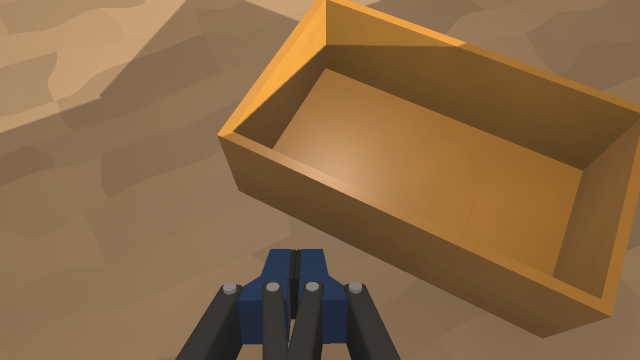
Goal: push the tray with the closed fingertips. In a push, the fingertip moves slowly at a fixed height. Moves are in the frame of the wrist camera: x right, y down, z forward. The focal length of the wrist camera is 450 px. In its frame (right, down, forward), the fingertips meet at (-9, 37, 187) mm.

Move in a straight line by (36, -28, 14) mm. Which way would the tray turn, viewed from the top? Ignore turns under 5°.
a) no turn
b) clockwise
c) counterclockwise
a
